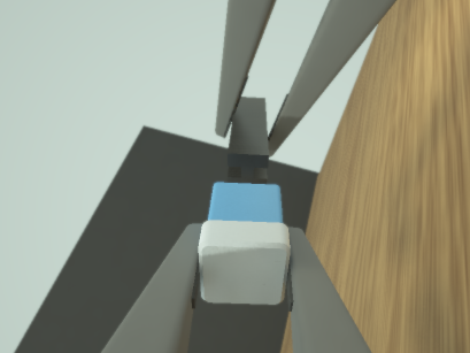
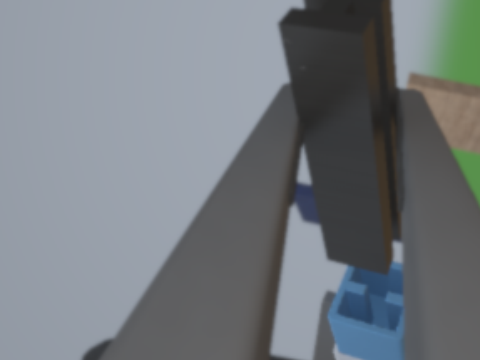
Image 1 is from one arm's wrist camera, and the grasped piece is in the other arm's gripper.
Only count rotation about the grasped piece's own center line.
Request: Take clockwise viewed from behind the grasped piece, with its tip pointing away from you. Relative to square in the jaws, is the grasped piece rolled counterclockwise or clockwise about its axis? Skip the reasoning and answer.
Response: clockwise

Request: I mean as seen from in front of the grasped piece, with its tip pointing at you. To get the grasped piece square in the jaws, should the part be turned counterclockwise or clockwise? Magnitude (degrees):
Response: 19 deg clockwise
